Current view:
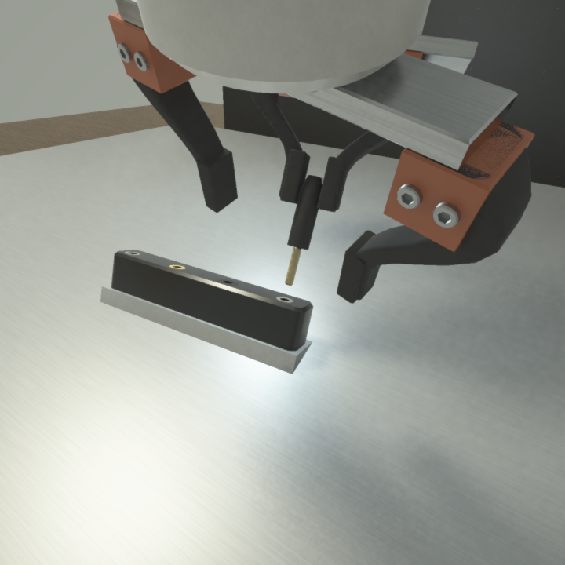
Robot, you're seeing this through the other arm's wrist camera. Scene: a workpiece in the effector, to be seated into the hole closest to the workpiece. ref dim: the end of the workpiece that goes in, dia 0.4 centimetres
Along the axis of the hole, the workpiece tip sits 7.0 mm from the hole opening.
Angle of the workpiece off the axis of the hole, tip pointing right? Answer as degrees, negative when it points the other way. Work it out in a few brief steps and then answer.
Tip at (288, 284)
50 mm back along its center line: (314, 177)
If it were straight, that would be at (310, 175)
The difference has a component of 4.6 px right
At about 2.26 px/mm, that's 4.6 / 2.26 = 2.0 mm
Its back end leans asin(2.0 / 50) = 2° that way, so its tip points left
Answer: -2
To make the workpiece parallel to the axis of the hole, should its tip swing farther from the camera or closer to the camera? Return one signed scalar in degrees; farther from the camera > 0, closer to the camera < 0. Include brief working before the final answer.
If it were straight, the workpiece would be seen about 77° from end-on
It's seen about 81° from end-on
Its back end leans 81 - 77 = 4° farther from the camera, so its tip points closer to the camera
Answer: 4
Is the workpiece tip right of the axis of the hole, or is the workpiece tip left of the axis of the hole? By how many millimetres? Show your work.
Tip at (288, 284), hole at (284, 299)
Gap along the axis ≈ 7.0 mm
Pushed straight in, it lands at (285, 299)
Its miss has a component of 0.8 px right
Scale that way ≈ 2.13 px/mm
Offset = 0.8 / 2.13 = 0.4 mm
Answer: right, 0.4 mm
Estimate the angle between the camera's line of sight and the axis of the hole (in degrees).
75°
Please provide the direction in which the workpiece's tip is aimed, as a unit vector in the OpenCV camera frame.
[-0.23, 0.96, 0.15]
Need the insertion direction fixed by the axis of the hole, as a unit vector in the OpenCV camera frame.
[-0.19, 0.96, 0.22]
